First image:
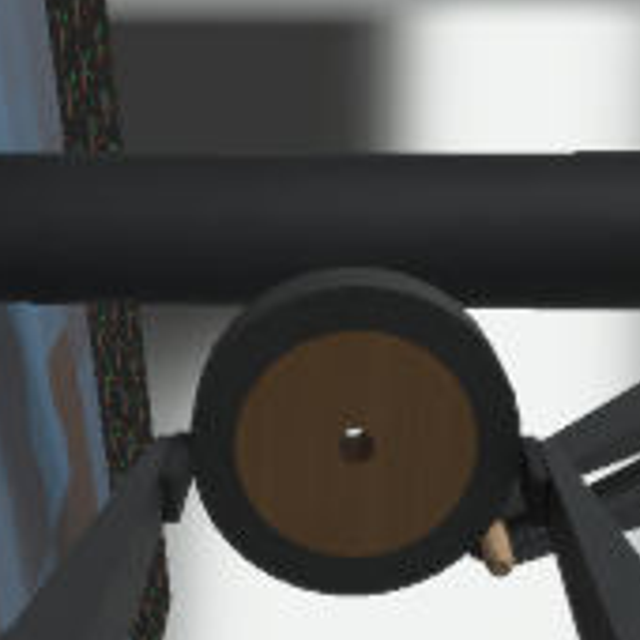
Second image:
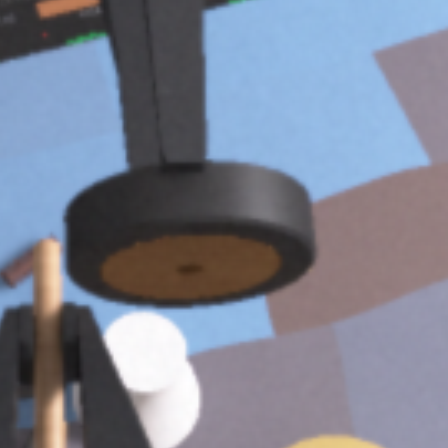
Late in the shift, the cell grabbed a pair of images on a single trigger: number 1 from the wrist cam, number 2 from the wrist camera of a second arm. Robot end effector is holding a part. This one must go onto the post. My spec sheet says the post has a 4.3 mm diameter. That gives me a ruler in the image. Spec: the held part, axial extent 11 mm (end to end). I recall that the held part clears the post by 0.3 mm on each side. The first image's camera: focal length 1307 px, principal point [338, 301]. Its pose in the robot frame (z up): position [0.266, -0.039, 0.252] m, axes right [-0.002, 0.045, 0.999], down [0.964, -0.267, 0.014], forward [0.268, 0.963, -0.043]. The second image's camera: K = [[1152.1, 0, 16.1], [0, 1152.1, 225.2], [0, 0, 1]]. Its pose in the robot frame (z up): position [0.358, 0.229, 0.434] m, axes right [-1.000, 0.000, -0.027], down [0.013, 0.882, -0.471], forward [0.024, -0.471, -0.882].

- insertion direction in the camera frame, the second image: [0.00, 0.90, -0.43]
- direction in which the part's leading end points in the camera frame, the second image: [0.01, 0.92, -0.39]
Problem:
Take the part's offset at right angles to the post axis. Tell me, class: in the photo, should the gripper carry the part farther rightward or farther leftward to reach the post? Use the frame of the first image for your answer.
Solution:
It should carry it farther rightward.
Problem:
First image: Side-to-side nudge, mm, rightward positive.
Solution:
18 mm
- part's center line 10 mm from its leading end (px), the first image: [356, 444]
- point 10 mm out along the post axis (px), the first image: [509, 599]
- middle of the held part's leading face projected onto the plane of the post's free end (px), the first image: [351, 407]
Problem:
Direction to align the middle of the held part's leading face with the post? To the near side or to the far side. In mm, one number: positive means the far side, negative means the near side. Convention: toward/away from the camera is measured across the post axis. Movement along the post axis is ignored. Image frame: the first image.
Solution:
+30
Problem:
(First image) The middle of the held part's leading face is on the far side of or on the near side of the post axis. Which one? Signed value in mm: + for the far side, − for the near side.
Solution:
-30
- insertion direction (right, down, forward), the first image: [0.00, -0.27, 0.96]
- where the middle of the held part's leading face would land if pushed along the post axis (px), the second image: [191, 292]
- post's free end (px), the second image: [46, 241]
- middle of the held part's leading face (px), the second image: [189, 269]
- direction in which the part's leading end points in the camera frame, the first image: [-0.04, -0.27, 0.96]
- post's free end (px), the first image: [501, 567]
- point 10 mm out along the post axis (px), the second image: [45, 186]
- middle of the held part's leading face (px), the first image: [352, 417]
